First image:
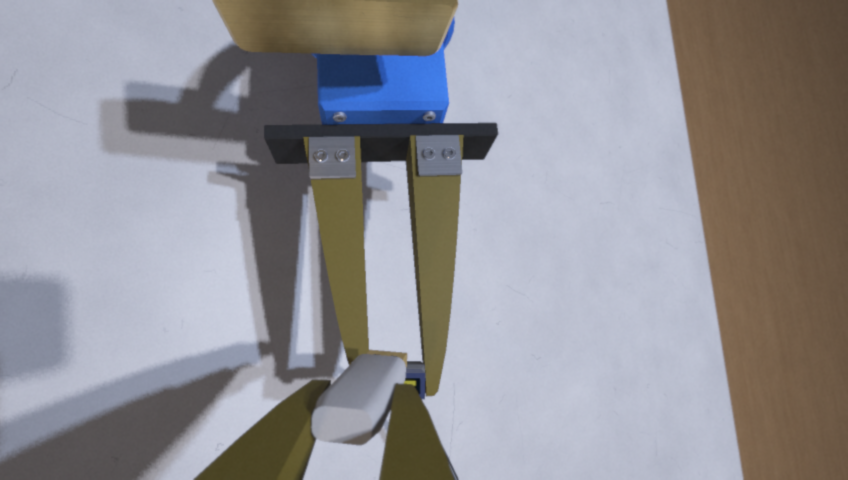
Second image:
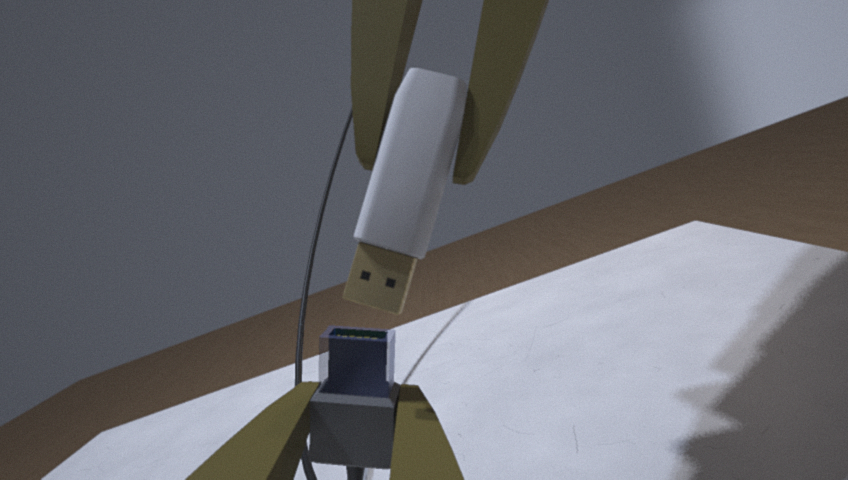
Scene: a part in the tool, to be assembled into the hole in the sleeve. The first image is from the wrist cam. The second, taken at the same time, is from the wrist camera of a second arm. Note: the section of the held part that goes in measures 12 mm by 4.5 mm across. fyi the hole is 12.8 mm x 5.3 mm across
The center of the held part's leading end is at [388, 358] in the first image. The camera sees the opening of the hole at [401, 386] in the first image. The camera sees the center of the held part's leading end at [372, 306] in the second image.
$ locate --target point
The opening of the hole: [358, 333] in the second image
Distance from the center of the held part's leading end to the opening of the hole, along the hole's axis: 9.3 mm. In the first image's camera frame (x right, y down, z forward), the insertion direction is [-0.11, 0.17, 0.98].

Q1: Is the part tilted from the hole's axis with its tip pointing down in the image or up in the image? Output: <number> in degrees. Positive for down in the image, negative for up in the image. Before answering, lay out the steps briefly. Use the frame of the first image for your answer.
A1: Tip at [388, 358]
30 mm back along its center line: [364, 392]
If it were straight, that would be at [392, 367]
The difference has a component of 24.8 px down in the image
At about 4.25 px/mm, that's 24.8 / 4.25 = 5.8 mm
Its back end leans asin(5.8 / 30) = 11° that way, so its tip points up in the image
Answer: -11

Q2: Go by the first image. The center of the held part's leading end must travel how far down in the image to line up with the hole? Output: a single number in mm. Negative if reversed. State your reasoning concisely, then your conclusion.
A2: Tip at [388, 358], hole at [401, 386]
Gap along the axis ≈ 9.3 mm
Pushed straight in, it lands at [387, 355]
Its miss has a component of 30.8 px up in the image
Scale that way ≈ 3.16 px/mm
Offset = 30.8 / 3.16 = 9.7 mm
Answer: 9.7

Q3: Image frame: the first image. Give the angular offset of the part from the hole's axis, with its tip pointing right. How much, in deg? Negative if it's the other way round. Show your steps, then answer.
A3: Tip at [388, 358]
30 mm back along its center line: [364, 392]
If it were straight, that would be at [392, 367]
The difference has a component of 27.7 px left
At about 4.11 px/mm, that's 27.7 / 4.11 = 6.7 mm
Its back end leans asin(6.7 / 30) = 13° that way, so its tip points right
Answer: 13
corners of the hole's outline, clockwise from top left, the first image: [381, 377], [420, 378], [420, 394], [381, 394]
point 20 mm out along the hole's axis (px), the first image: [405, 396]
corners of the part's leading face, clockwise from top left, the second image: [341, 298], [347, 297], [401, 313], [398, 315]
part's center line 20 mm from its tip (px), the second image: [399, 212]
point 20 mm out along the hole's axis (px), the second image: [360, 246]
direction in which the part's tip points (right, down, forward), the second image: [-0.27, 0.96, -0.06]
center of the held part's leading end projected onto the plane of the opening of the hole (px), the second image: [371, 350]
